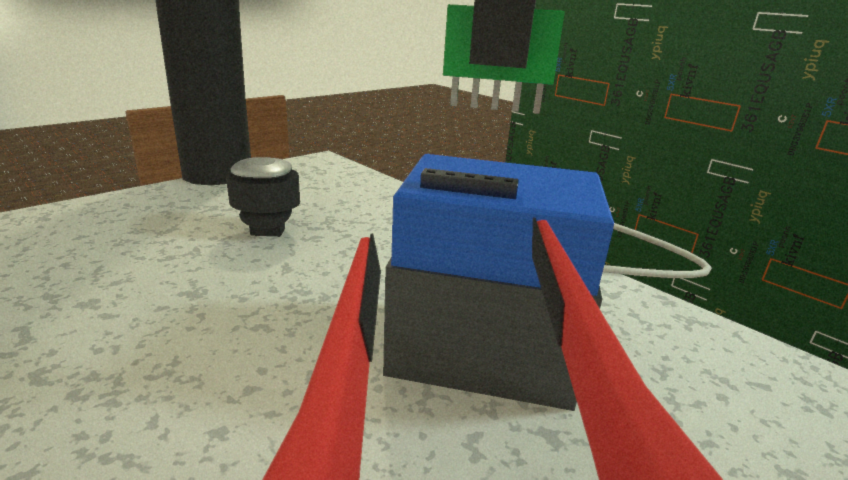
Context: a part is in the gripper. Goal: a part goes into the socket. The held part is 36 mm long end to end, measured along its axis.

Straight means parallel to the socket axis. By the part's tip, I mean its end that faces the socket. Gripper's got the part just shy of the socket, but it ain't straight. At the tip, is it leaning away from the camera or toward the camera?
Toward

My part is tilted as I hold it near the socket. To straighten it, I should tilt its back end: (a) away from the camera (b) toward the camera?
b

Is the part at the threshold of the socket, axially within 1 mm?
no

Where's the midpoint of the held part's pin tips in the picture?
(494, 109)

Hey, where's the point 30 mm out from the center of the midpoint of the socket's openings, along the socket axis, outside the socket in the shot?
(477, 101)

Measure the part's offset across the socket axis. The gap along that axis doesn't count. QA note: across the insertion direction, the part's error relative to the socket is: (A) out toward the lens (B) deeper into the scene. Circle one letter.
B

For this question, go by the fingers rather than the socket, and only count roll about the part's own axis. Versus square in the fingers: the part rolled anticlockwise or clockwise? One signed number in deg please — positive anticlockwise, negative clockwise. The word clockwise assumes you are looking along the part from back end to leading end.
0

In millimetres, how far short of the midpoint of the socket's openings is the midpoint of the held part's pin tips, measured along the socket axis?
27 mm

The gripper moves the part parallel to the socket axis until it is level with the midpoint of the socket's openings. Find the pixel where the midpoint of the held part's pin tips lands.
(486, 175)

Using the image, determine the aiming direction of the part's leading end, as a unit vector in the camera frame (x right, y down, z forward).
[-0.06, 0.91, 0.42]

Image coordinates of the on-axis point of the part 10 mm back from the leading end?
(497, 82)

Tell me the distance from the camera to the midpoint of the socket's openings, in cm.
21.1 cm

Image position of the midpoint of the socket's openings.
(469, 175)
